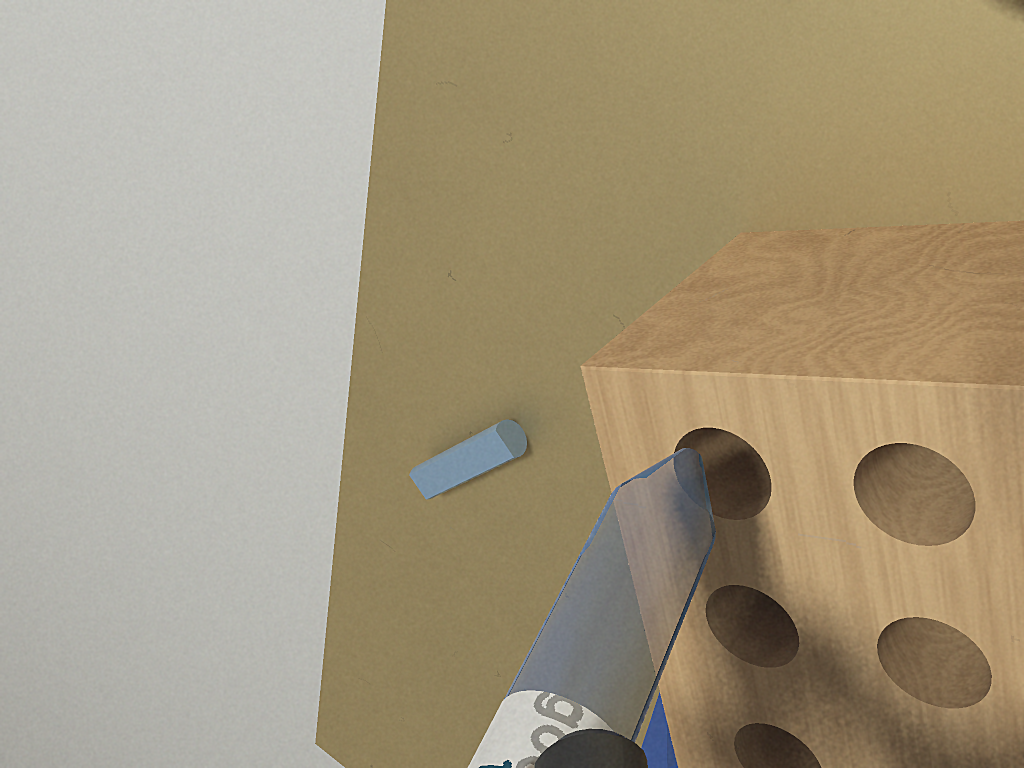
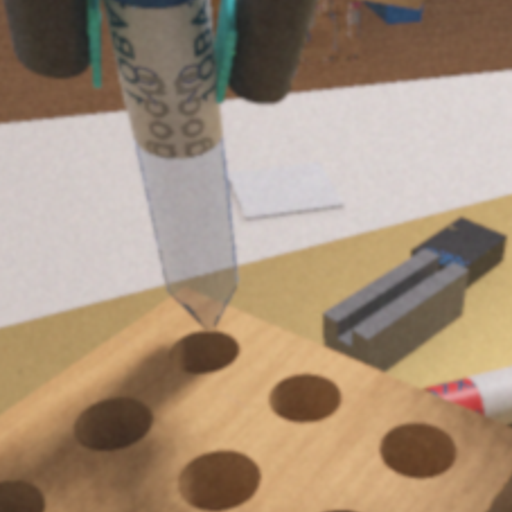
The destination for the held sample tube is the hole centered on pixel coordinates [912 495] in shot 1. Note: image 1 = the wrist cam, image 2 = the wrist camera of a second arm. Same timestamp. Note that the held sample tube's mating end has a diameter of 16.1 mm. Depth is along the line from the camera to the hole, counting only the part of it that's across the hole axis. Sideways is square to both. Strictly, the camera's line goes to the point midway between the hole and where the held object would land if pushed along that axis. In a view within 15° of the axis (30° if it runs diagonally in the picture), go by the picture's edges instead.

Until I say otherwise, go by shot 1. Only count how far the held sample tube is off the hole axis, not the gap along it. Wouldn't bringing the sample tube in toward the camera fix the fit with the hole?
Yes
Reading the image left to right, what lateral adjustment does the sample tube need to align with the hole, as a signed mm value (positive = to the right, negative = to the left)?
+28.1 mm
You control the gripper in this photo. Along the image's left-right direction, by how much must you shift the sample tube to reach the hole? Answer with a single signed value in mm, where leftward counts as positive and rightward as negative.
-28.1 mm
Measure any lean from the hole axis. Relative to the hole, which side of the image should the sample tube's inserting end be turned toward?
Right
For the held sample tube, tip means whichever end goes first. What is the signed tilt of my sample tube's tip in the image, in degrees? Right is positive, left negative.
-11.9°
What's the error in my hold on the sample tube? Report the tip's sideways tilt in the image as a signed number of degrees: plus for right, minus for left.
-11.9°
